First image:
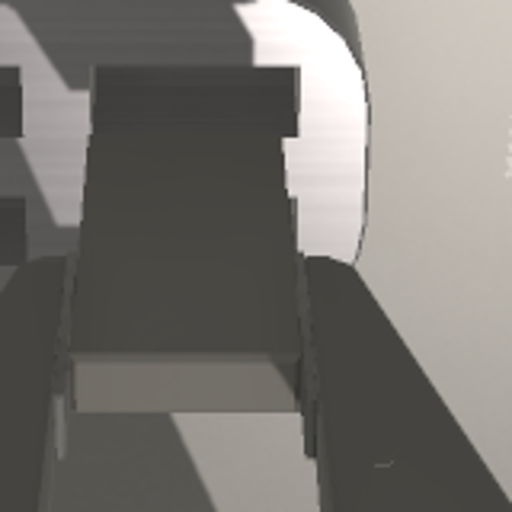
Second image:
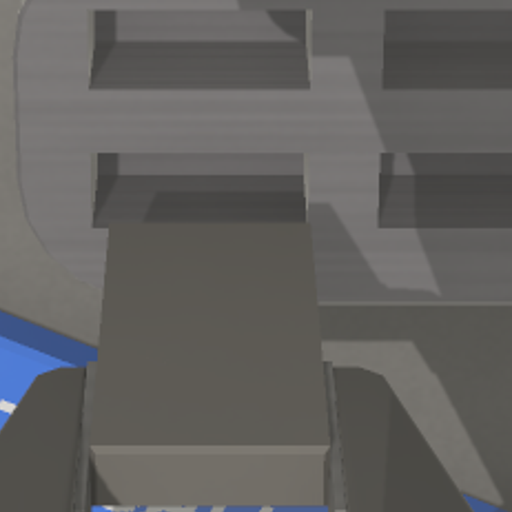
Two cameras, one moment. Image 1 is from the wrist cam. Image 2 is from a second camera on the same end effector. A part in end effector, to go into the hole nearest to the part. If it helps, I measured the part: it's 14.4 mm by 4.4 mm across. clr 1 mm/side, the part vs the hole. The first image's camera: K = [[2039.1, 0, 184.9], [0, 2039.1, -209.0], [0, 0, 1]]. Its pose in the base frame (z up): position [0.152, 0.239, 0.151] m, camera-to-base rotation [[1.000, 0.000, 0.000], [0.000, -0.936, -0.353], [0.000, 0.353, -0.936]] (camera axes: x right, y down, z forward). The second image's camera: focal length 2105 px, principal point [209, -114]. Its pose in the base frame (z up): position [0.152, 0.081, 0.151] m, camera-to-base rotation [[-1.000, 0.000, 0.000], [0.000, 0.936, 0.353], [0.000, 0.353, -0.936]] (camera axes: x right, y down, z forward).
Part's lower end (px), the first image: [185, 158]
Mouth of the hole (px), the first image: [195, 102]
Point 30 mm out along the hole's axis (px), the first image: [197, 331]
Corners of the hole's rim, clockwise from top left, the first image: [89, 65], [301, 65], [299, 138], [90, 138]
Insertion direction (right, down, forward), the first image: [0.00, -0.35, 0.94]
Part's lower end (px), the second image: [209, 246]
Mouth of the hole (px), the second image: [199, 191]
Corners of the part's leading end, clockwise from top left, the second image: [109, 219], [310, 219], [309, 272], [110, 272]
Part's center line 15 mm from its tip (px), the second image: [209, 363]
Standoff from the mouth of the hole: 8.3 mm
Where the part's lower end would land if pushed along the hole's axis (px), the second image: [209, 190]
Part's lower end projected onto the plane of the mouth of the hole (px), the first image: [185, 103]
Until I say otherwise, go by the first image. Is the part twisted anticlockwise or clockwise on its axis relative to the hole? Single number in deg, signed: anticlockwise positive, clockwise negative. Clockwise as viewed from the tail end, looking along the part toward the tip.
0
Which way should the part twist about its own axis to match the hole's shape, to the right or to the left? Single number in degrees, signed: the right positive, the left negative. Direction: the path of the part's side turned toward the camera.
0
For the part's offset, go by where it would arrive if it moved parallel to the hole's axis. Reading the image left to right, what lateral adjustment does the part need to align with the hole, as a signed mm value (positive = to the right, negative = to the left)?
+0.8 mm
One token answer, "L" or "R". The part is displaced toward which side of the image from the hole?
L
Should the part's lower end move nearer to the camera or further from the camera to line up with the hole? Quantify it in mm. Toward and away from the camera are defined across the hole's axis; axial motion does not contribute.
0.1 mm nearer
